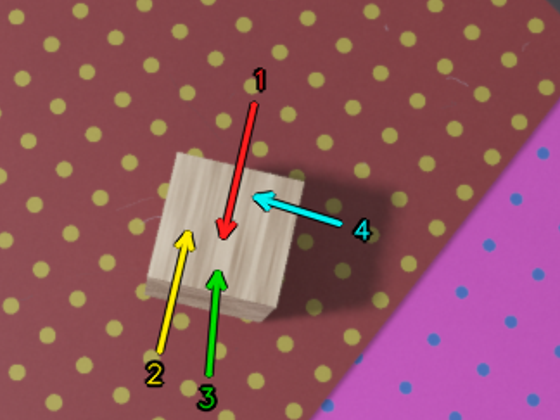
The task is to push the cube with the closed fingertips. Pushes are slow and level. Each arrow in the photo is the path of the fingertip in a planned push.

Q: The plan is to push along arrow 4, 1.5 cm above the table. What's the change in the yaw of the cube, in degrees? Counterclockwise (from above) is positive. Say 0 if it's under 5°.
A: 35

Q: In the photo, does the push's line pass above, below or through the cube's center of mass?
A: Above it

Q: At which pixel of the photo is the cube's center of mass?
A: (220, 241)

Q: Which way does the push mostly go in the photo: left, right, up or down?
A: left

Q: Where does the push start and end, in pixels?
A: From (339, 223) to (256, 197)
